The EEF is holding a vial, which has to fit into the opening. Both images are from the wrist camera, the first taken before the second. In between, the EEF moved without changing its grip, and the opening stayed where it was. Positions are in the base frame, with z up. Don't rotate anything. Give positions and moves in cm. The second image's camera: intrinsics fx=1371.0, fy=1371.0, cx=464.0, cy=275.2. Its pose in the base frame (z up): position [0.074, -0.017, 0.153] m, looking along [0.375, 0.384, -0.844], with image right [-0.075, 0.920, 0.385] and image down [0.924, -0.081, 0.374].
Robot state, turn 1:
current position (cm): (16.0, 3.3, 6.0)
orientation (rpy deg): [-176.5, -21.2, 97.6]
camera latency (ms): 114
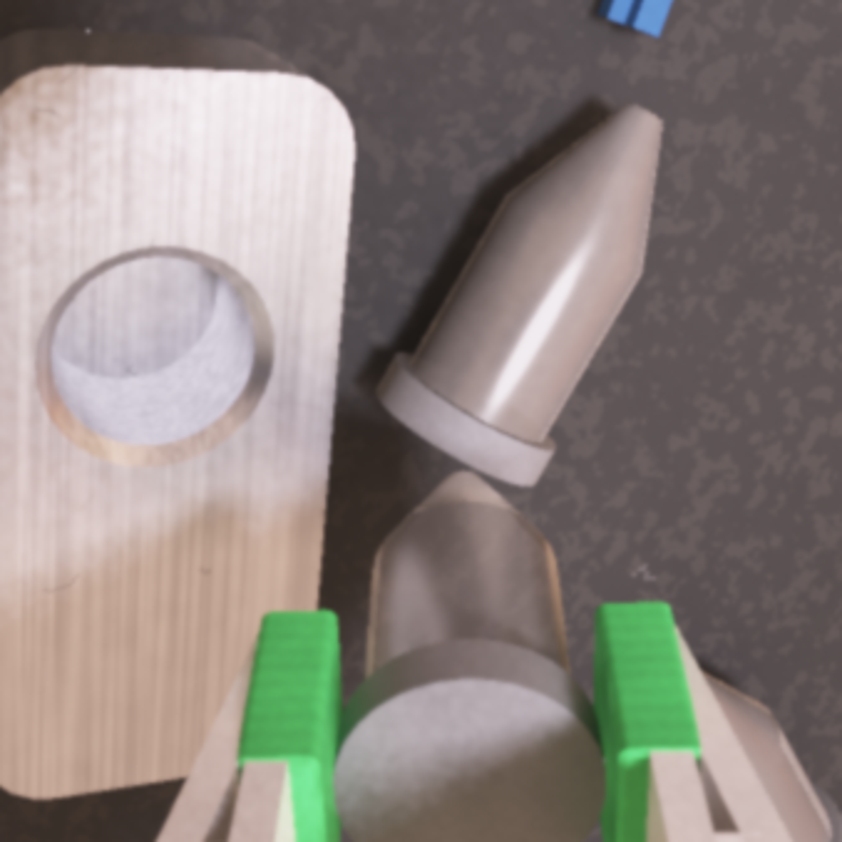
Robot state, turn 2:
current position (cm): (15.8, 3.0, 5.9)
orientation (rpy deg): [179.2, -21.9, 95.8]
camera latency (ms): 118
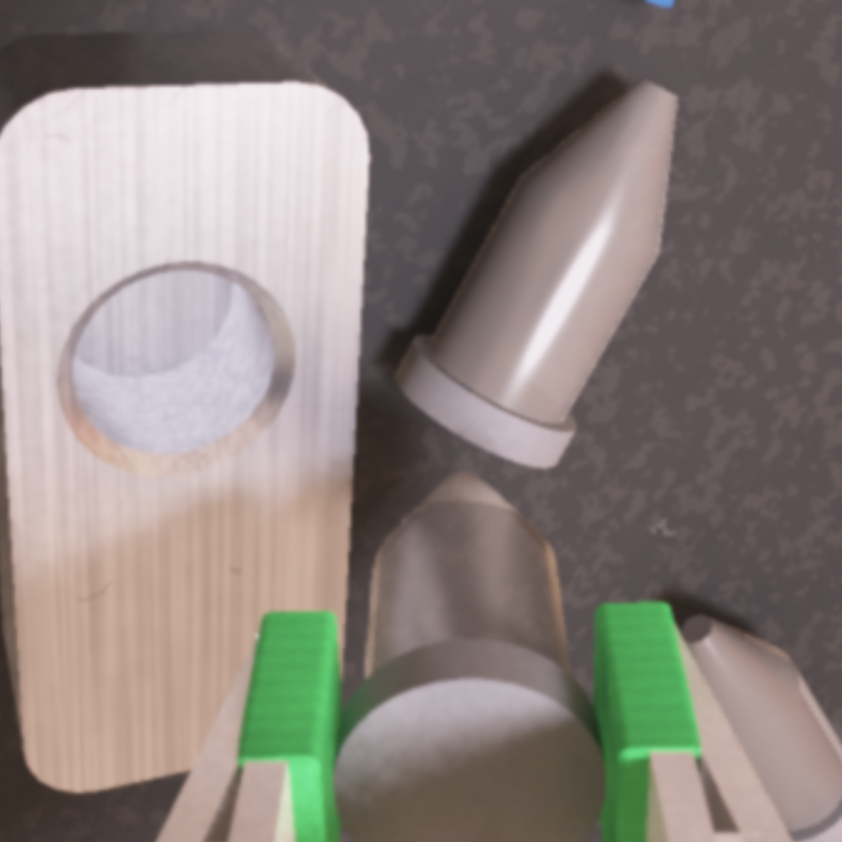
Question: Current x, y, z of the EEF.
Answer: (15.8, 3.0, 5.9)
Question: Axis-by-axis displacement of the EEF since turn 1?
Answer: (-0.2, -0.3, -0.1)
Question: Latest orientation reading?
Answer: [179.2, -21.9, 95.8]
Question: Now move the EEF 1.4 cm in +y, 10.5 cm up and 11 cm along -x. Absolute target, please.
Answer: (4.8, 4.4, 16.4)
